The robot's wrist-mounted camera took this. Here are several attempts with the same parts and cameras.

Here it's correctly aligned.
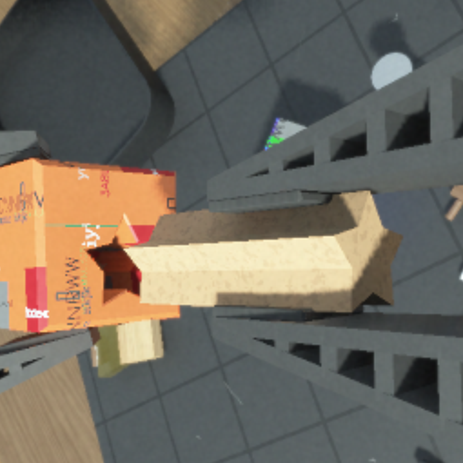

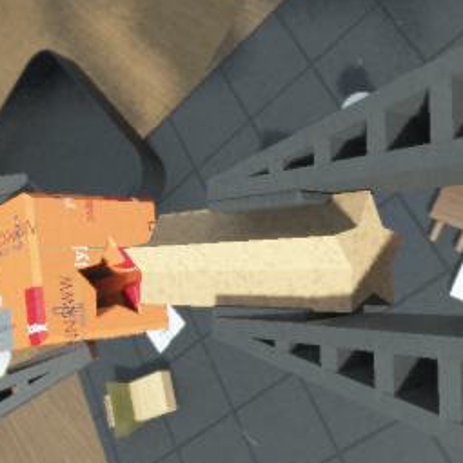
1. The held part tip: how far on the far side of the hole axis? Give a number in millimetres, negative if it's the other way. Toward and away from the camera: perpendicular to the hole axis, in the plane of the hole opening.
-7.2
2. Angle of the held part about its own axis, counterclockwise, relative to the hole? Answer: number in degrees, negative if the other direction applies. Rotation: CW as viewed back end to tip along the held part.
0
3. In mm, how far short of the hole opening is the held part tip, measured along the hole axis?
30.3 mm

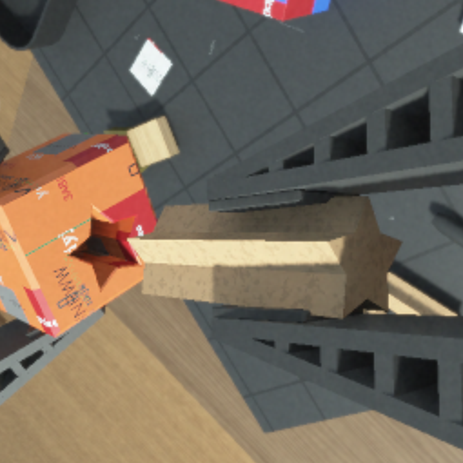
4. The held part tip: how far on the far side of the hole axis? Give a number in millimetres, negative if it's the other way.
-2.8
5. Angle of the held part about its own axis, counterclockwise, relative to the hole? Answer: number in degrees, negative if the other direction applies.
-28
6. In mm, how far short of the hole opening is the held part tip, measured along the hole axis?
27.0 mm

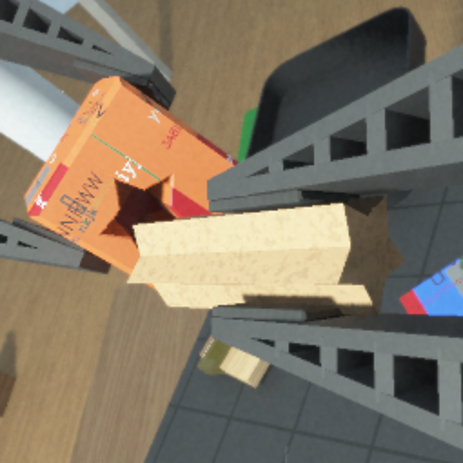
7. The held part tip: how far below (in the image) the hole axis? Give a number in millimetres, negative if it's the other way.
7.9
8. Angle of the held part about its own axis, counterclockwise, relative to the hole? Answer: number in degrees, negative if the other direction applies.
1
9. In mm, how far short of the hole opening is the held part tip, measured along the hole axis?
12.2 mm

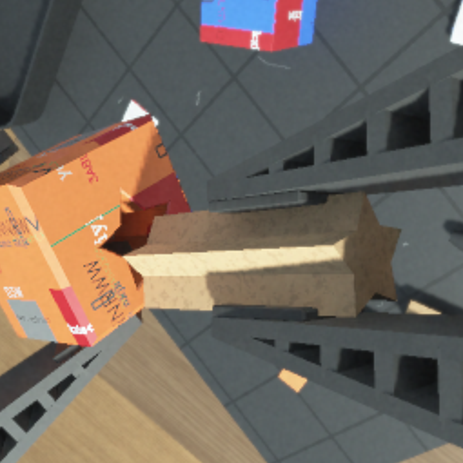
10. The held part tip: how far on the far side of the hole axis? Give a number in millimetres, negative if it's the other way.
2.6
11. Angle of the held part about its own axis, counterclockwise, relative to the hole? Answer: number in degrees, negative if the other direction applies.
-20
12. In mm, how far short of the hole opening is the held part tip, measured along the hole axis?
3.0 mm
